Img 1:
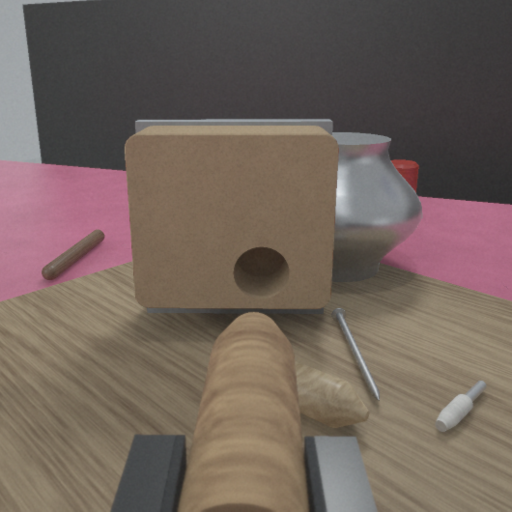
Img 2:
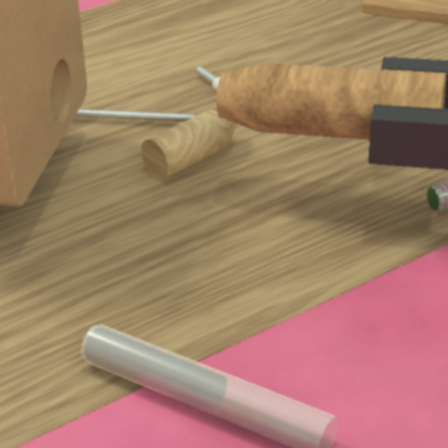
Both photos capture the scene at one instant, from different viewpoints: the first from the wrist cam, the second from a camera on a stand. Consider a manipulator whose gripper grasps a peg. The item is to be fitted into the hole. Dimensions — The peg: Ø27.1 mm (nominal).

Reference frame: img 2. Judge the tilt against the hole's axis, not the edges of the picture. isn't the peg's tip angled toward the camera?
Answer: no

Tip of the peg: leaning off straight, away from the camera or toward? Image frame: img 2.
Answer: Away

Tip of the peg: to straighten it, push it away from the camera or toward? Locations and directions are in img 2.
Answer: Toward

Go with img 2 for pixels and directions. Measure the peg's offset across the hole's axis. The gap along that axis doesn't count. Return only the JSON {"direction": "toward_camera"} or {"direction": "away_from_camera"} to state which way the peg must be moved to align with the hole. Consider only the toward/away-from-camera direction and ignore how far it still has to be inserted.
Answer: {"direction": "away_from_camera"}

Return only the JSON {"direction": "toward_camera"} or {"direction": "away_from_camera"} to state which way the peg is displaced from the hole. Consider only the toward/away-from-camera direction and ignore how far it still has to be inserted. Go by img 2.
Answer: {"direction": "toward_camera"}

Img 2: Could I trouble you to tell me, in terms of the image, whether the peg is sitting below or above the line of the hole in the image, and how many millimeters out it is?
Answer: Above, 3 mm
